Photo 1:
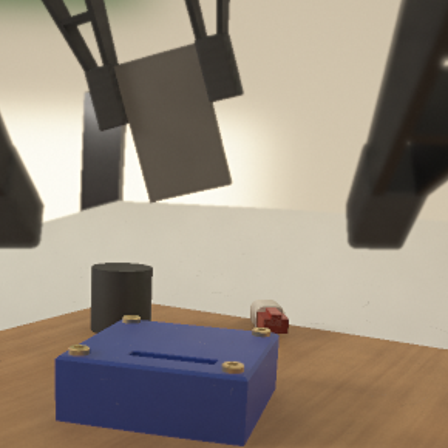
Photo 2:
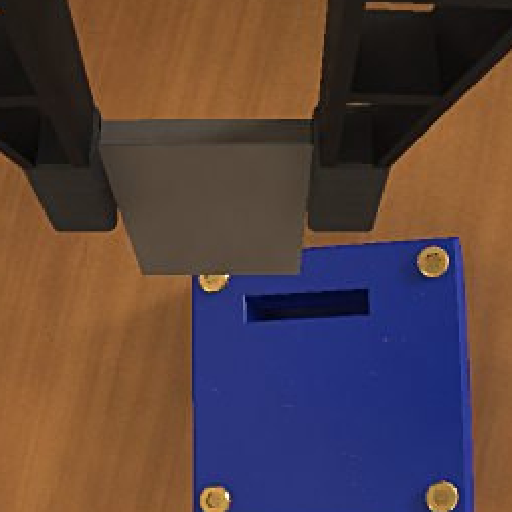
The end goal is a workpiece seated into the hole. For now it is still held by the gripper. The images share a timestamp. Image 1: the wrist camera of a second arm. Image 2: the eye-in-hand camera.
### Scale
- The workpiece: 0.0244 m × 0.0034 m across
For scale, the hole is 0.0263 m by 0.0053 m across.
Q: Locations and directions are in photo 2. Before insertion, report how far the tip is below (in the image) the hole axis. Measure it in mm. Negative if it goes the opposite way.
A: 2.3
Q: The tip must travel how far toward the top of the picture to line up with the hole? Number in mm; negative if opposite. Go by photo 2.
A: 2.3
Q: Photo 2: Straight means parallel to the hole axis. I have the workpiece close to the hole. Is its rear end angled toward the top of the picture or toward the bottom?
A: Top
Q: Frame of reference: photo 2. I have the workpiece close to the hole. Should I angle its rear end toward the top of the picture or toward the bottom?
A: Bottom
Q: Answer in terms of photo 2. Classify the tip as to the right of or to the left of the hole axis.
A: Left
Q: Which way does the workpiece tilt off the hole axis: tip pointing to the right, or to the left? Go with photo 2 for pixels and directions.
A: Left
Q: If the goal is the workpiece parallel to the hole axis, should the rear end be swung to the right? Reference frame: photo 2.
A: No
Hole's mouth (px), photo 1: [172, 357]
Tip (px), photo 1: [191, 193]
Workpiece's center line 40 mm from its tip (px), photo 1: [156, 58]
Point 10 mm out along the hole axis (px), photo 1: [173, 324]
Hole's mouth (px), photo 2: [305, 305]
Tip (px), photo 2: [220, 265]
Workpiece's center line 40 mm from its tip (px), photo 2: [205, 136]
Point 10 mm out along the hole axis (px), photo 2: [294, 295]
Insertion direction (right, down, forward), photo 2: [0.26, 0.15, 0.95]
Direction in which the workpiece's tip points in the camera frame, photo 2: [0.00, 0.30, 0.95]
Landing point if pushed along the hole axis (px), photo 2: [292, 316]
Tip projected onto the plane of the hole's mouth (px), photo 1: [183, 356]
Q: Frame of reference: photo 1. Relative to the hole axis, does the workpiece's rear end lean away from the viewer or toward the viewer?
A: Toward
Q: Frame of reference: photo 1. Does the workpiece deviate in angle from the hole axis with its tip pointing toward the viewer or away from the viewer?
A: Away
